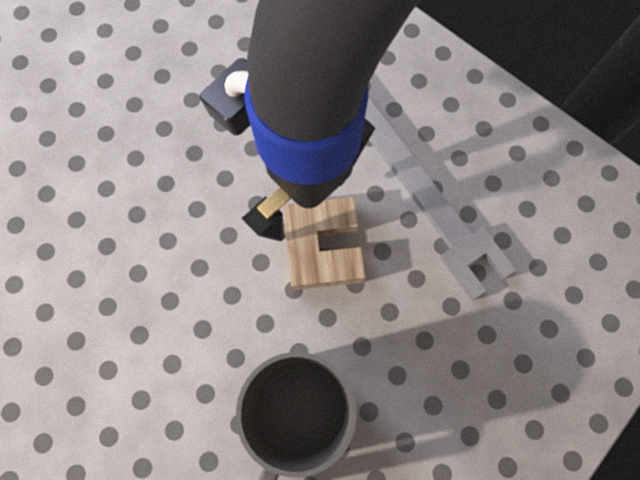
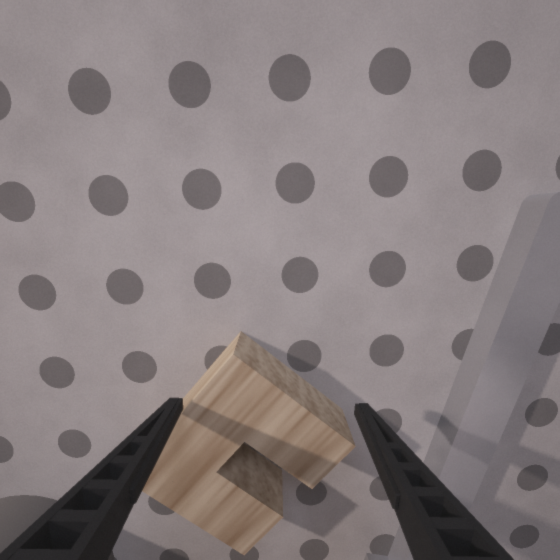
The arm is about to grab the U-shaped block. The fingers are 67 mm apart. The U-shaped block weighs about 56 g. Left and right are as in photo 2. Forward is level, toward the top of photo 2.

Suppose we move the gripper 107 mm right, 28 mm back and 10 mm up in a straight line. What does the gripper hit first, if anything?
Nothing
